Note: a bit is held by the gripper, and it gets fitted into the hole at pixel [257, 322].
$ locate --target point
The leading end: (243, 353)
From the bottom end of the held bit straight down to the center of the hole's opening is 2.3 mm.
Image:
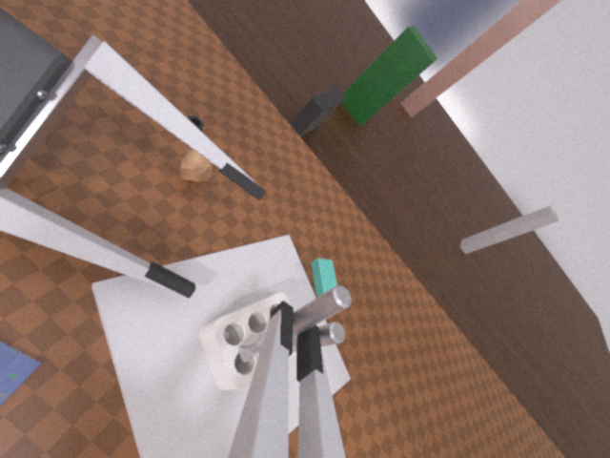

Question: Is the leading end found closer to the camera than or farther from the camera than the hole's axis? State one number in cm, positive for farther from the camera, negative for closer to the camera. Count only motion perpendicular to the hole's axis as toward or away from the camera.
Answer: -1.8
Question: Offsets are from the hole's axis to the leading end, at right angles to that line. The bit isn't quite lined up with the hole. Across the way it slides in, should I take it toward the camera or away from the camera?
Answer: away
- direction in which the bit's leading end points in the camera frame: [-0.60, 0.53, 0.61]
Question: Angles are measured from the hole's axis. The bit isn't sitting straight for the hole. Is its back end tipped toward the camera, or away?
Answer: Away
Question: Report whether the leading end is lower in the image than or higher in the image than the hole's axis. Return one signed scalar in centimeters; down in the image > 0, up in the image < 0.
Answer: +1.8
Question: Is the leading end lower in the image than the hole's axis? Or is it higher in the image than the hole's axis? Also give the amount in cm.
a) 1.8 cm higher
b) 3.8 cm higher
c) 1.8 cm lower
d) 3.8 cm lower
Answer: c
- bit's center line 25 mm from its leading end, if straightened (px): (261, 349)
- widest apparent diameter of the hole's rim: 21 px
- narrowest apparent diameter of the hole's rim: 18 px
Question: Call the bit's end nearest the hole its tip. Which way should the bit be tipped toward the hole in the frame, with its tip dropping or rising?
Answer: rising
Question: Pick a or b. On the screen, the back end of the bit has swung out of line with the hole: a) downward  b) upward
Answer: b
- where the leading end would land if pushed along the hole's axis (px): (241, 354)
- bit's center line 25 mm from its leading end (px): (261, 343)
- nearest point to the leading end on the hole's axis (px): (259, 322)
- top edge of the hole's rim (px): (255, 312)
